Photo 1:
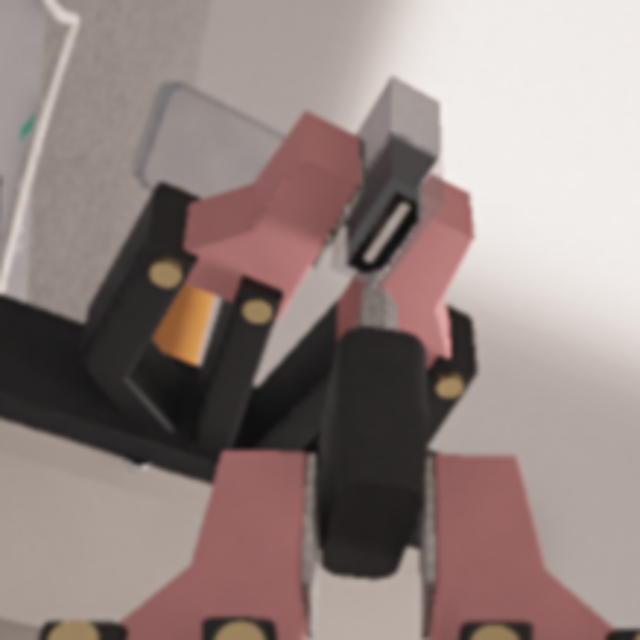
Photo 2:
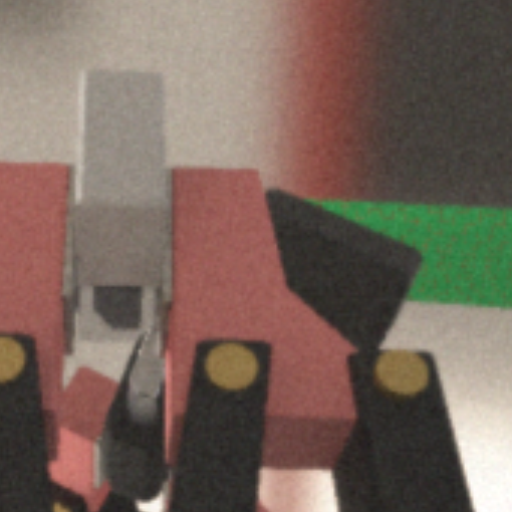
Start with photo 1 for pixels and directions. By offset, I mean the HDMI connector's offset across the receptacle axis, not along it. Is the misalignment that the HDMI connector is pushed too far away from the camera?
No
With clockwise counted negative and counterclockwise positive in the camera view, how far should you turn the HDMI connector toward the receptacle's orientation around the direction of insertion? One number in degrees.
-19°
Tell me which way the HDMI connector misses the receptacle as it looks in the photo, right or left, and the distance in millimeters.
Left, 2 millimeters
